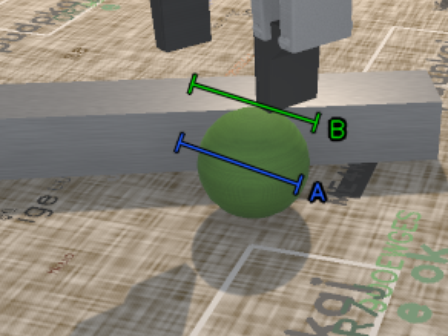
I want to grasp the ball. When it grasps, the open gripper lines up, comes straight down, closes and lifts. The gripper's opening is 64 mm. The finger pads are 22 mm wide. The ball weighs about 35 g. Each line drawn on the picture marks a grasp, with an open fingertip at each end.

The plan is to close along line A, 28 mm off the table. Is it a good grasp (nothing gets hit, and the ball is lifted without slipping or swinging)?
Yes.
